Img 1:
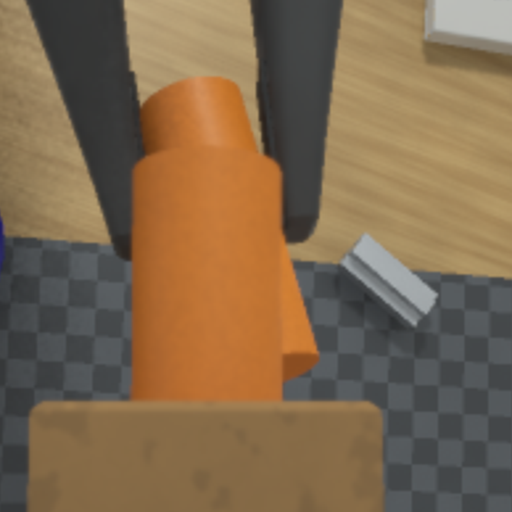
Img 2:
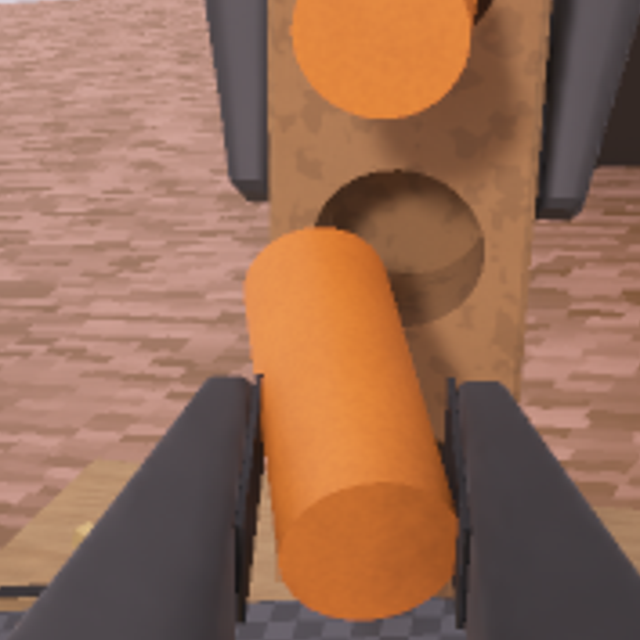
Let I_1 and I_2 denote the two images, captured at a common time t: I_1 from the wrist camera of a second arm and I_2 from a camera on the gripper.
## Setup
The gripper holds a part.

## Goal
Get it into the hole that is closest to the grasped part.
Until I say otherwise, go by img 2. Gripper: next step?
Swing the part's rear end 16 degrees to the left and 3 degrees nearer to the camera, pivoting on its leading end. Shift the part 7.9 mm to the right and 1.8 mm nearer to the camera. Then guide it straight in.

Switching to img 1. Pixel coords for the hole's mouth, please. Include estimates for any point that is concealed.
[206, 455]

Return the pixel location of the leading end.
[264, 374]

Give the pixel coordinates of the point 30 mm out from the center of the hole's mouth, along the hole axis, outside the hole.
[206, 246]

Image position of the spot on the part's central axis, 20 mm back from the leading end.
[227, 245]

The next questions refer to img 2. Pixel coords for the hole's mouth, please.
[397, 250]

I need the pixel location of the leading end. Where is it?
[315, 289]

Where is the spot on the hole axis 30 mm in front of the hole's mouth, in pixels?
[370, 376]

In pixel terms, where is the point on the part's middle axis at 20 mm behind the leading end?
[338, 397]

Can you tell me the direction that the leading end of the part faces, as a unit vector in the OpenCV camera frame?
[-0.11, -0.54, 0.83]

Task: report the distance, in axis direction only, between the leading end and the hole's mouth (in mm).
11.5

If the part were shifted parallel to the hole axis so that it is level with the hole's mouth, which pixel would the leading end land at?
[329, 246]

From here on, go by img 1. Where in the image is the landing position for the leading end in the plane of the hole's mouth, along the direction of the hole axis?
[264, 455]
